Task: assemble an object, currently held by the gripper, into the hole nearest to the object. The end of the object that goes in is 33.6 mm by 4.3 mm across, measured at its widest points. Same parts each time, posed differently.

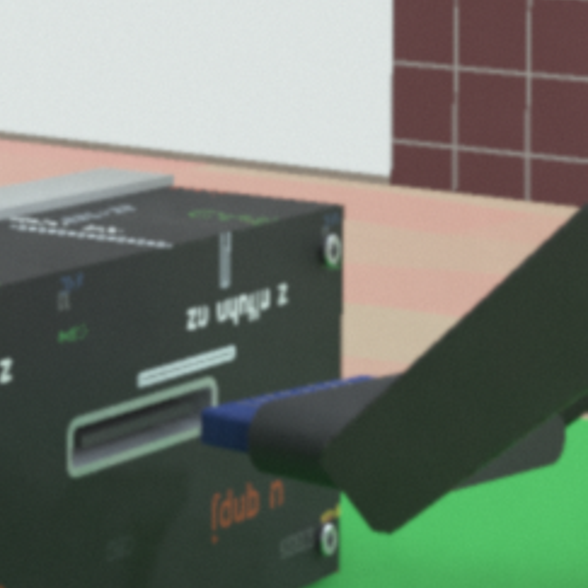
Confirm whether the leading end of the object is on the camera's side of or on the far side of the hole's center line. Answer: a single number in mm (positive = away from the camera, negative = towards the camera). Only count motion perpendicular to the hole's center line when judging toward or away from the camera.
10

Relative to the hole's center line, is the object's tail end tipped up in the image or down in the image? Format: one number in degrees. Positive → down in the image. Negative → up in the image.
2.1

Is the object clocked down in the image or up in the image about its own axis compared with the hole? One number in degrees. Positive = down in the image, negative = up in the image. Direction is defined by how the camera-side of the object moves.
0.0
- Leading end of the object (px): (284, 408)
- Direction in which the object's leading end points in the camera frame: [-0.68, 0.00, 0.73]

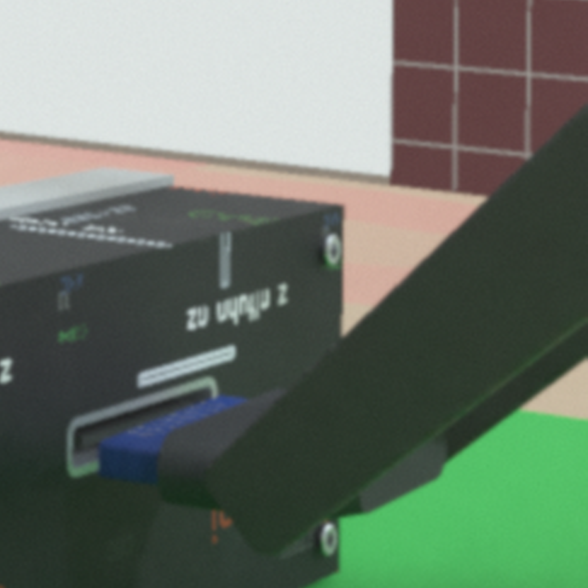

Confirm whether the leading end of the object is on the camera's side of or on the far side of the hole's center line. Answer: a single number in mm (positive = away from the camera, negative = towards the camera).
-3

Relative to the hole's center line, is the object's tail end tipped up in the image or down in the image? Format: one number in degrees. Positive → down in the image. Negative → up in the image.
-1.1

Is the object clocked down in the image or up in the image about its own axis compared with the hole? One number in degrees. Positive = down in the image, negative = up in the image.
0.0
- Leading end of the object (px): (161, 434)
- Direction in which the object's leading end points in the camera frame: [-0.83, 0.00, 0.56]

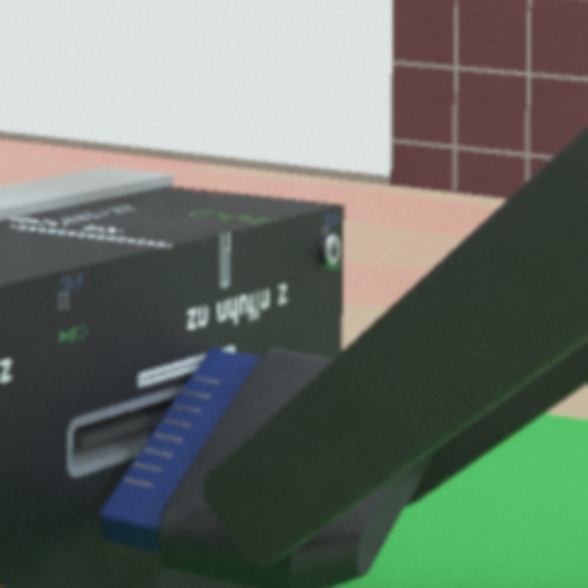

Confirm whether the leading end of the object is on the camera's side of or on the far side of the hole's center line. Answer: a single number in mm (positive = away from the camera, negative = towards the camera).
2

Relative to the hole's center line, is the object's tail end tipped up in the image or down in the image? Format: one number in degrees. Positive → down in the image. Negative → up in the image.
2.6

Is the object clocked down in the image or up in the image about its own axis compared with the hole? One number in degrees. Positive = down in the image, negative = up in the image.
27.7
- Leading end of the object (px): (158, 440)
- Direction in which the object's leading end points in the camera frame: [-0.83, -0.07, 0.55]

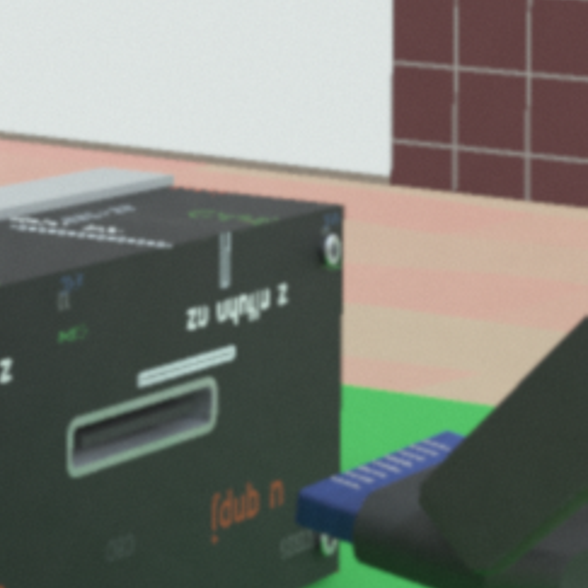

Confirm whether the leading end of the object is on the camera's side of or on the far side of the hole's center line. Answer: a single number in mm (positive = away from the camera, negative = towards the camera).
2

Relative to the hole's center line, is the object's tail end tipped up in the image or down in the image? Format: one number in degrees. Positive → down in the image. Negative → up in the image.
8.4

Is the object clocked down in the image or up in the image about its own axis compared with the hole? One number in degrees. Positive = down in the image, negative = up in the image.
3.7
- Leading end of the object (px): (373, 475)
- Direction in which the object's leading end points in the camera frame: [-0.73, -0.14, 0.67]

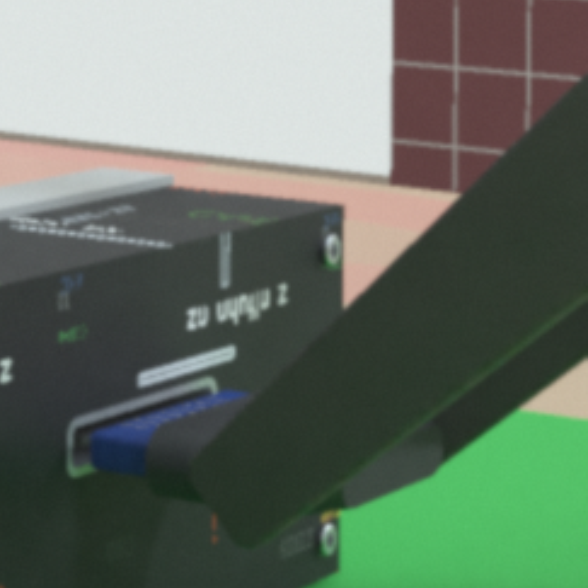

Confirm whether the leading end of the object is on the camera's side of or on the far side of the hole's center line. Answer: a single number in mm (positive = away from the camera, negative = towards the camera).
0

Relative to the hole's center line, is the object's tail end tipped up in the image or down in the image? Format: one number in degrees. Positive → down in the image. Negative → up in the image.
0.0

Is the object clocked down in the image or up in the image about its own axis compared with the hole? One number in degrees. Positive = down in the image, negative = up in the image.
0.0
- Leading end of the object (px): (160, 427)
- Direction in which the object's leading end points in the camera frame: [-0.79, -0.01, 0.61]
